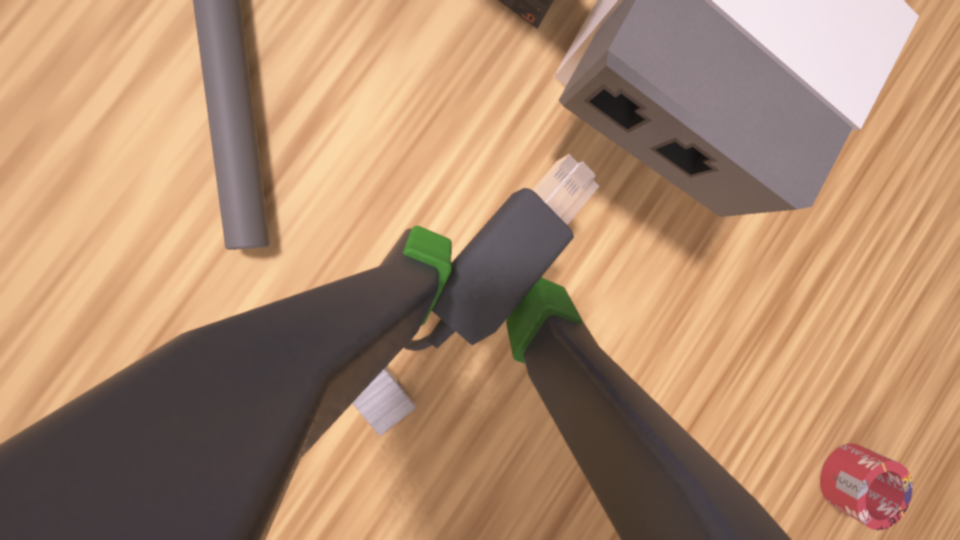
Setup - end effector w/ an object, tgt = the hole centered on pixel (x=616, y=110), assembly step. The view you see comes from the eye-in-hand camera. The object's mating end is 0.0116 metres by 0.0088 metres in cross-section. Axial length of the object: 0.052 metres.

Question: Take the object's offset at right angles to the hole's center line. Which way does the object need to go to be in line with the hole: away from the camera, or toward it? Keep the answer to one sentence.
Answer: It needs to go toward the camera.
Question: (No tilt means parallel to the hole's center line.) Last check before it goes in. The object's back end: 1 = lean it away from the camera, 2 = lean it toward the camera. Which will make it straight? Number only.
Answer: 1
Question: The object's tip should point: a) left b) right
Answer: a
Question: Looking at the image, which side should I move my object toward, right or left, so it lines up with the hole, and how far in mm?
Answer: Right, 0.8 mm
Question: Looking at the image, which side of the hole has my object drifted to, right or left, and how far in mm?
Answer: Left, 0.8 mm
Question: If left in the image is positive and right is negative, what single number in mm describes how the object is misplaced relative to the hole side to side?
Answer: +0.8 mm
